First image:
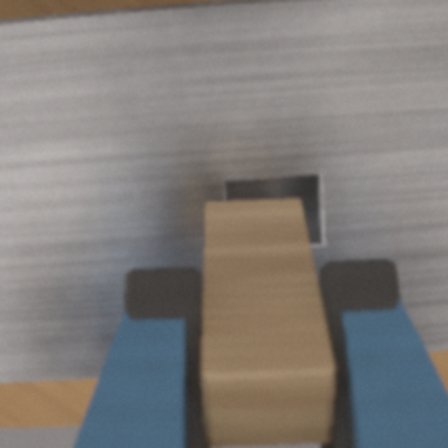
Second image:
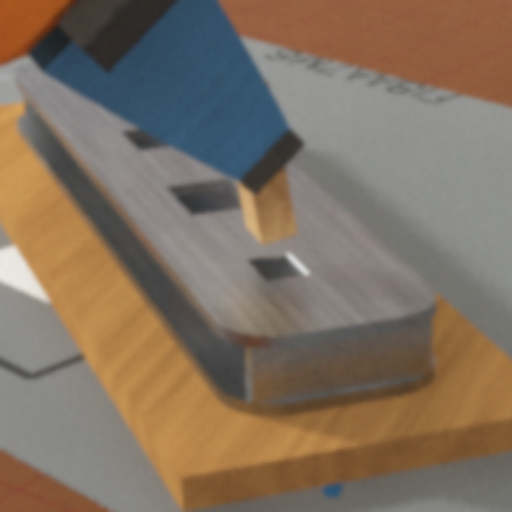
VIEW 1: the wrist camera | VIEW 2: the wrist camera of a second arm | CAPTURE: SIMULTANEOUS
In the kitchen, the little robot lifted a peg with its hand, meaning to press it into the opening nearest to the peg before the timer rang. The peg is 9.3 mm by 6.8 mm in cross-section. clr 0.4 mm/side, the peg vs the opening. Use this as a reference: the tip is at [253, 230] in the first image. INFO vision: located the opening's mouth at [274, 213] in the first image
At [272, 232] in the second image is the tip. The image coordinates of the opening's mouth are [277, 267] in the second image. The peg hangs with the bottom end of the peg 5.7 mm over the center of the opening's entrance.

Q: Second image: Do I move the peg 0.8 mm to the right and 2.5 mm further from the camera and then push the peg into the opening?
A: No. That move goes the wrong way. Tilt the peg's tail end 9 degrees to the right, pivoting on its tip. Shift the peg 0.8 mm to the right and 2.5 mm nearer to the camera. Then guide it straight in.
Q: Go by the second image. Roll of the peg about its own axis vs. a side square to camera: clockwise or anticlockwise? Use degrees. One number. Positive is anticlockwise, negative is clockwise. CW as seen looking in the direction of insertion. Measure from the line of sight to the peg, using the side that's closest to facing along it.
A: 14
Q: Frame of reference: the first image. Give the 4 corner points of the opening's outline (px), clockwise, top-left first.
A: [225, 181], [320, 174], [323, 244], [229, 251]
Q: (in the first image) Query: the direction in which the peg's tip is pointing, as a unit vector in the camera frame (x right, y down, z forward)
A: [0.02, -0.38, 0.92]
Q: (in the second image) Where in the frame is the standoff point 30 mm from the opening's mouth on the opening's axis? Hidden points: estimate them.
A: [274, 108]
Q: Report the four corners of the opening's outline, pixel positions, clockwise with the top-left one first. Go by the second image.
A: [248, 260], [287, 254], [307, 274], [266, 280]
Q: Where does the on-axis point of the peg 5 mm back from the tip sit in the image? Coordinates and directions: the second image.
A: [267, 207]
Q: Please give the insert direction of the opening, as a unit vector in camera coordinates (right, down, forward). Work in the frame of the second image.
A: [0.03, 0.93, 0.36]
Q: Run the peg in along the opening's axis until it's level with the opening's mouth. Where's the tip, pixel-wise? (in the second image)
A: [272, 261]
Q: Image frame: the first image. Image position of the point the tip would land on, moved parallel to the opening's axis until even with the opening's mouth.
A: [250, 214]
